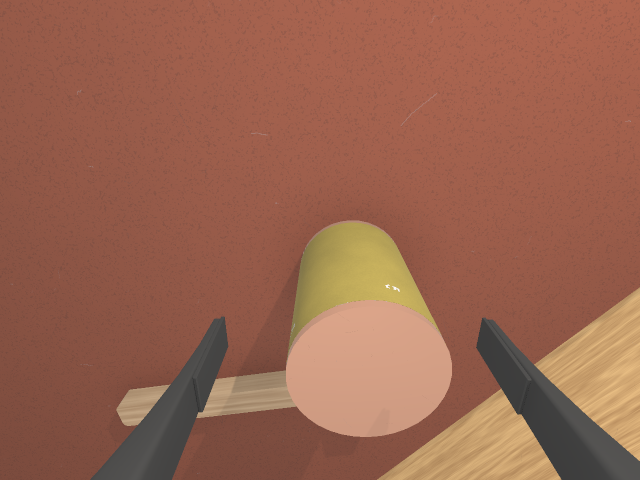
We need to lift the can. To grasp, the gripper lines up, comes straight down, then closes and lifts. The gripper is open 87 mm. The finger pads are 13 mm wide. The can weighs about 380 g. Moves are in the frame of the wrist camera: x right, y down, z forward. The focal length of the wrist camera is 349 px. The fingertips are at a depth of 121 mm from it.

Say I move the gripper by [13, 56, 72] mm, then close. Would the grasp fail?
Yes.

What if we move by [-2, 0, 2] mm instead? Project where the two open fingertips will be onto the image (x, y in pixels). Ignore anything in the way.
[221, 329] and [468, 330]

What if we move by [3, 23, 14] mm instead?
[244, 382] and [470, 383]
